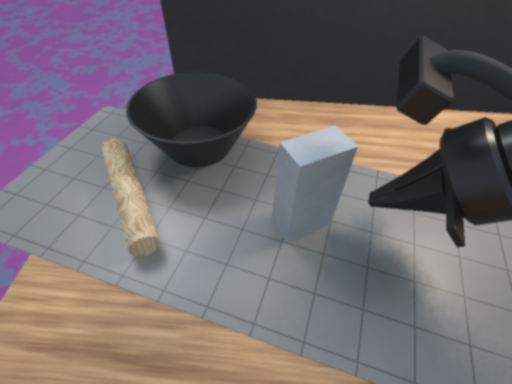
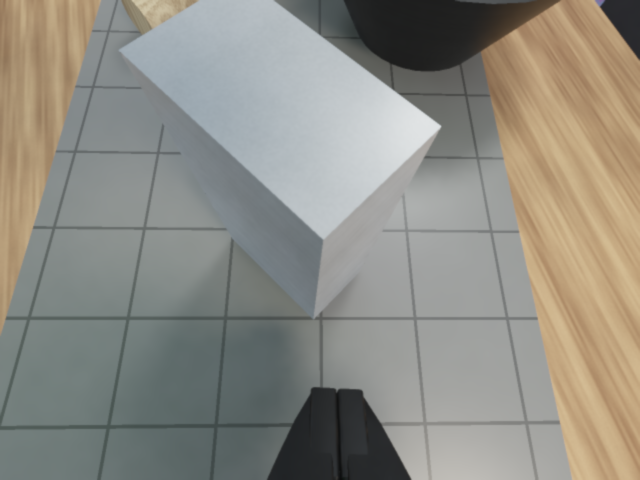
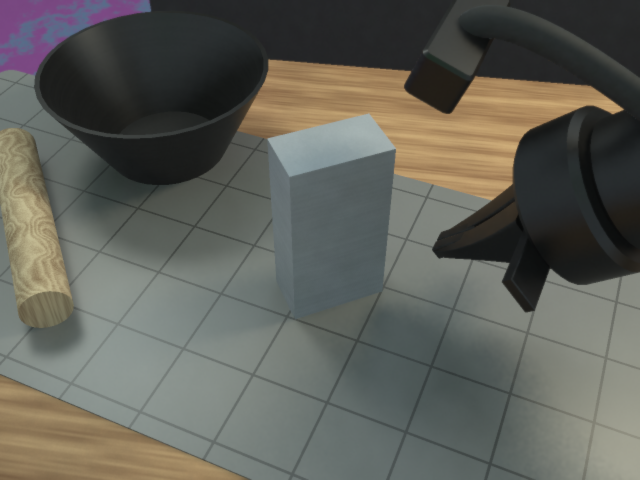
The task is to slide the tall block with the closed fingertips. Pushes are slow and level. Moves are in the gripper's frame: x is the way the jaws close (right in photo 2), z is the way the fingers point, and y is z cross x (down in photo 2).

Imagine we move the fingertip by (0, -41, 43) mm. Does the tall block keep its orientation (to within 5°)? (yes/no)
no

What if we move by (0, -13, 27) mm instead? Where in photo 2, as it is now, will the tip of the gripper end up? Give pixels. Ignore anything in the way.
(336, 312)

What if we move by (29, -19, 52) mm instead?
(400, 270)

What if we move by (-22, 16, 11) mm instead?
(274, 396)
